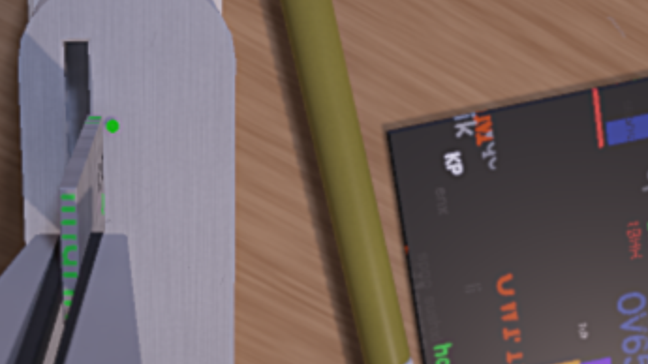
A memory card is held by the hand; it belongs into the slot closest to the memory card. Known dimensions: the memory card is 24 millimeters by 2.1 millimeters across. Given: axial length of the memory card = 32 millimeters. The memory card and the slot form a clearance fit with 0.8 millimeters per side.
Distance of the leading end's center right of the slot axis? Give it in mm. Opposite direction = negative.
4
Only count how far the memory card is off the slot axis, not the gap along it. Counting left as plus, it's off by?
-4 mm
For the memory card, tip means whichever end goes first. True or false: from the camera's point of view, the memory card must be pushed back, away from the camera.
False
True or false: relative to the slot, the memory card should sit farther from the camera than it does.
False
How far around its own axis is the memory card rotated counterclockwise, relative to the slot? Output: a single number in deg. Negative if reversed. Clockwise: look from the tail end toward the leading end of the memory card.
0.0
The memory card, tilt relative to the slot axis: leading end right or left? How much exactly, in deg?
right, 4.6°
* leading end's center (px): (97, 193)
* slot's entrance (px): (78, 126)
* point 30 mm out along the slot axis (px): (69, 195)
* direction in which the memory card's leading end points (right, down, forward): [0.02, -0.22, 0.97]
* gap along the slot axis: 2 mm
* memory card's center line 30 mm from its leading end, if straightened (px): (92, 276)
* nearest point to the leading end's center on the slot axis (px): (77, 130)
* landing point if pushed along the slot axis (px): (97, 188)
